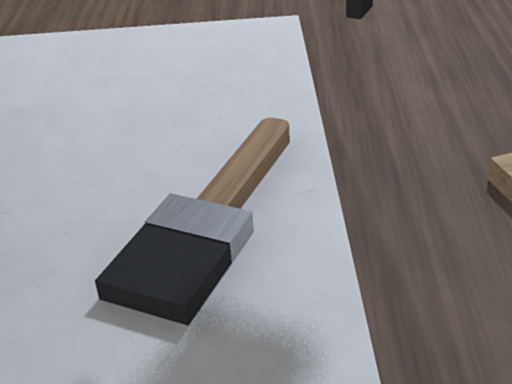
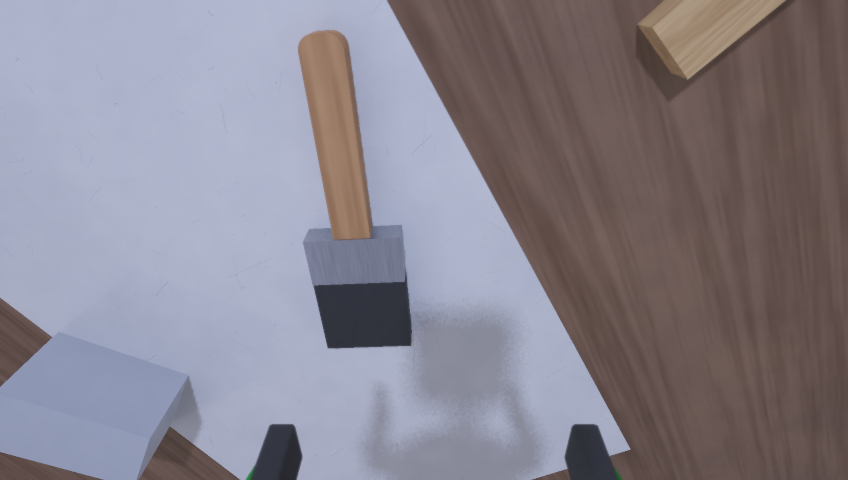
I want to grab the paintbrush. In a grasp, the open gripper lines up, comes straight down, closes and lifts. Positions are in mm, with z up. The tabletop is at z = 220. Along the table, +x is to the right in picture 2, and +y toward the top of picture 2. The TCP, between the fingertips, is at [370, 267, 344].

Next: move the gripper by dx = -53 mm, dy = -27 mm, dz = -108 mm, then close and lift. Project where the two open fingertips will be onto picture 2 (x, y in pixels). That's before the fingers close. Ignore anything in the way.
[256, 280] and [393, 279]

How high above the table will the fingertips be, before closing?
16 mm

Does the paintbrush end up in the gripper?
No.

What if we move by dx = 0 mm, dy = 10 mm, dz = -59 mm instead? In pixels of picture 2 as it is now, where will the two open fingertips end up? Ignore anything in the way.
[336, 277] and [528, 276]

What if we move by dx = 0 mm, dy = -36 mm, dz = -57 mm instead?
[347, 371] and [515, 371]
